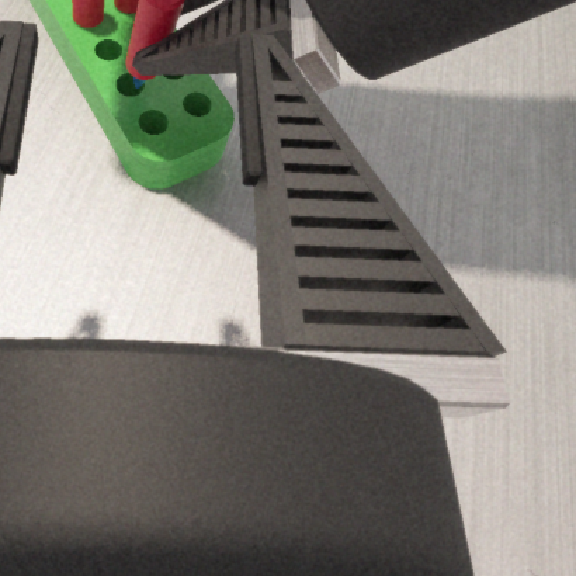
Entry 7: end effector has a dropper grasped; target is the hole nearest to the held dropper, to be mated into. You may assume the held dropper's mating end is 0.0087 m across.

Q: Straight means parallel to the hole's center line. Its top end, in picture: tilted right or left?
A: right
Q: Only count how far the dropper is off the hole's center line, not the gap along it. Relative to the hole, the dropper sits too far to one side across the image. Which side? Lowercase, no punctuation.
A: right
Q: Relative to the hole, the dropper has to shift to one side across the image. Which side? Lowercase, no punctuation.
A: left
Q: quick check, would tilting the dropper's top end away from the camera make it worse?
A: no
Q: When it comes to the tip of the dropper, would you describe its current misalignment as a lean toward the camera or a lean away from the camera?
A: Away
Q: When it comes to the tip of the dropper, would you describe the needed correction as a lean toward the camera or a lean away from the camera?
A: Toward
